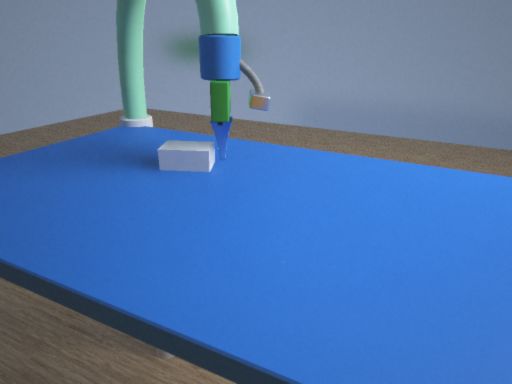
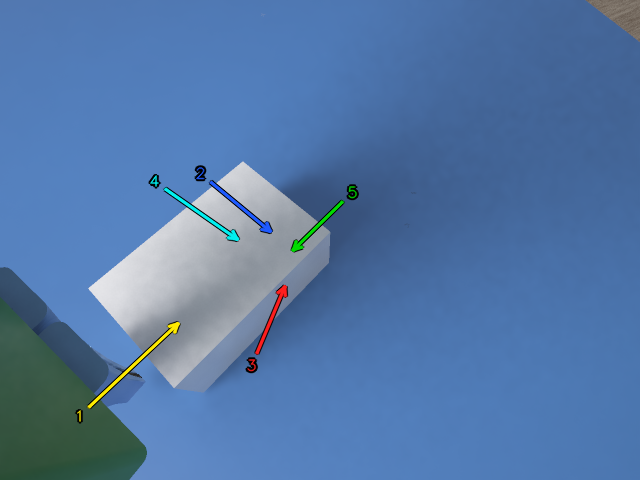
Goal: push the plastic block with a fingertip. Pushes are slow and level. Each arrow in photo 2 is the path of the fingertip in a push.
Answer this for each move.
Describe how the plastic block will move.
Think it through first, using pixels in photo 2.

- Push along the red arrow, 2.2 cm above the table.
Center of mass: (223, 273)
Path: (257, 352) to (284, 286)
Looking along the push, its line passes 3.2 cm right of the center of mass.
Pushing on the right turns it counterclockwise.
Answer: It slides, and turns counterclockwise by about 10° (seen from above).
